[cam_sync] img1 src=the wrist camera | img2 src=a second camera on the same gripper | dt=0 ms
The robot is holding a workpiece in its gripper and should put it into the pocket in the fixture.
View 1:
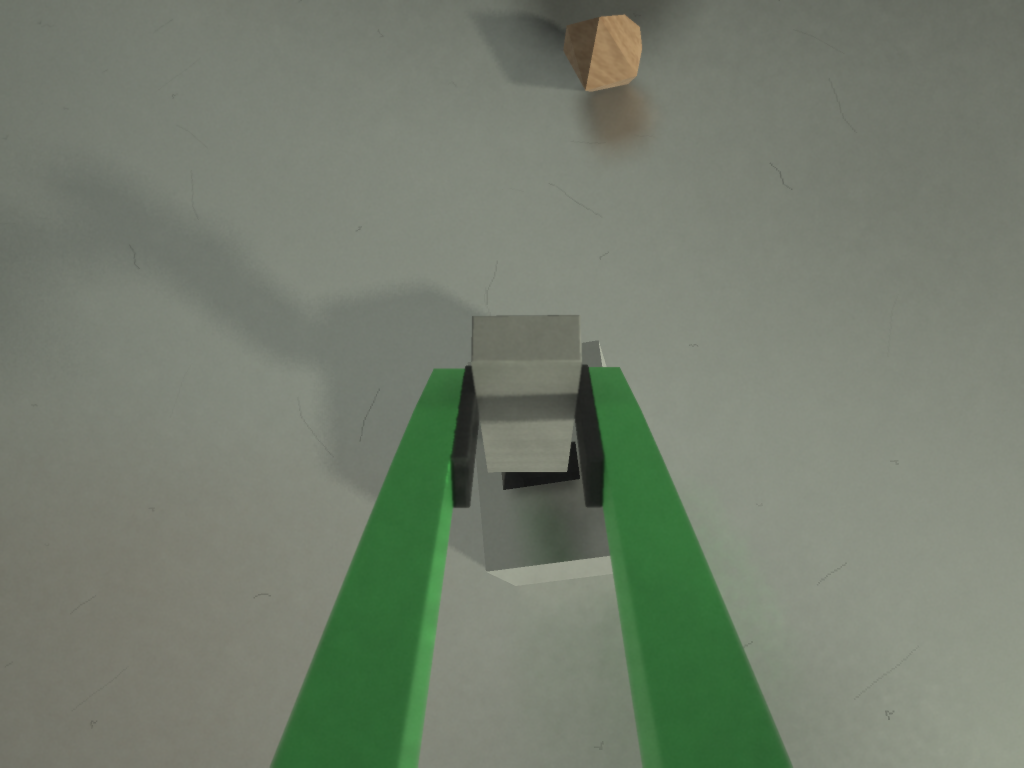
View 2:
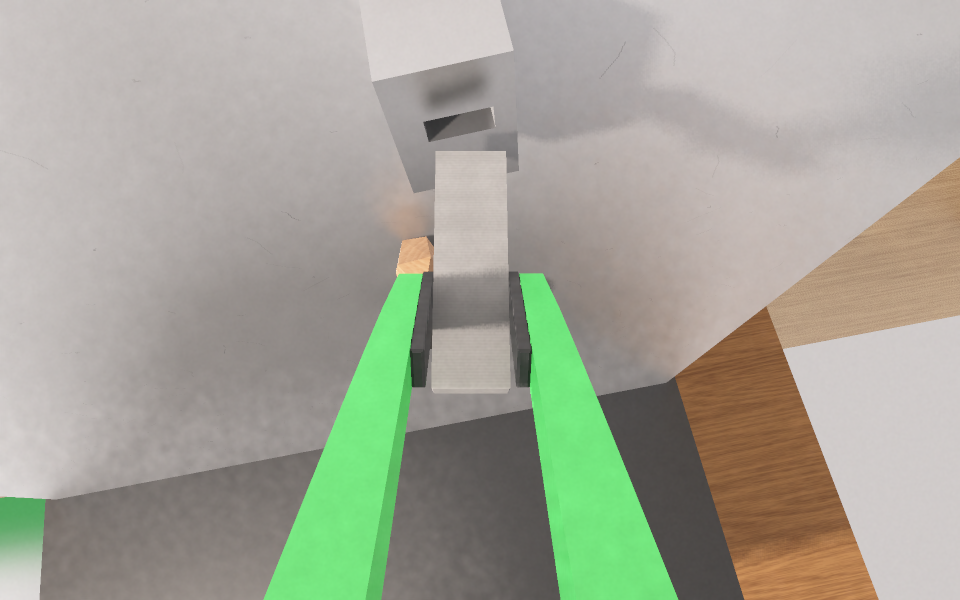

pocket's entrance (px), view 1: (539, 465)
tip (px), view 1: (527, 454)
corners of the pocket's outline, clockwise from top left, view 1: (499, 452), (575, 441), (580, 479), (503, 490)
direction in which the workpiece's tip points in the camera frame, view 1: [0.02, 0.39, 0.92]
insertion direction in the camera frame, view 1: [0.20, 0.32, 0.93]
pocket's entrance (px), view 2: (460, 124)
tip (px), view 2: (470, 158)
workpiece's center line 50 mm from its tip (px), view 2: (470, 383)
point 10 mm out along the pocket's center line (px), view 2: (468, 161)
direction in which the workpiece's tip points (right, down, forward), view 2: [0.00, -0.96, 0.29]
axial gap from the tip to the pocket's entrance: 9.2 mm
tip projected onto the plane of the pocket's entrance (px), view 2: (463, 124)
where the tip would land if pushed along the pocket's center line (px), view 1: (535, 464)
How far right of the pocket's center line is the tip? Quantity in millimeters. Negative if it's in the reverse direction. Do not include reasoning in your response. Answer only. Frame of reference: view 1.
-0.8
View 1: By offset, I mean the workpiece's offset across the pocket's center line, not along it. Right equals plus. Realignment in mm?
0.8 mm
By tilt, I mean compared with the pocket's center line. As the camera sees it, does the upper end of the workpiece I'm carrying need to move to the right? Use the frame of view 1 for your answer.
No
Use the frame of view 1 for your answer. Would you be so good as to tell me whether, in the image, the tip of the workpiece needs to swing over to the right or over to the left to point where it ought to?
It needs to swing 11° over to the right.
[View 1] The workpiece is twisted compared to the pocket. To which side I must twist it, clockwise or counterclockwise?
Counterclockwise
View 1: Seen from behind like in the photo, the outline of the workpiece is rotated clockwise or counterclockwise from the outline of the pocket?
clockwise
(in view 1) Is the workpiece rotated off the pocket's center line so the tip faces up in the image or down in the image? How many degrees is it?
down, 4°
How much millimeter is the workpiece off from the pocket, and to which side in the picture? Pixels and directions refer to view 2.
0.7 mm to the right
